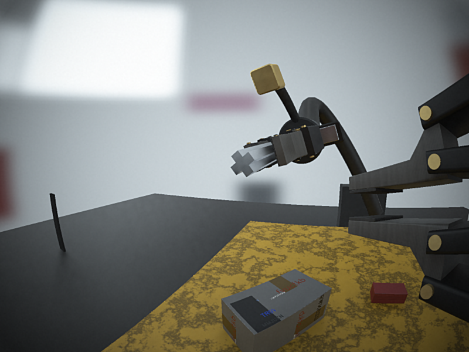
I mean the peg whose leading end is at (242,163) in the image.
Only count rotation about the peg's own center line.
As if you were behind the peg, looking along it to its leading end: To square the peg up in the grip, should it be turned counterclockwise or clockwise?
Counterclockwise
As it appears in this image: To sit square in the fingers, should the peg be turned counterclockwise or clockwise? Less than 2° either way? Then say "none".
Clockwise
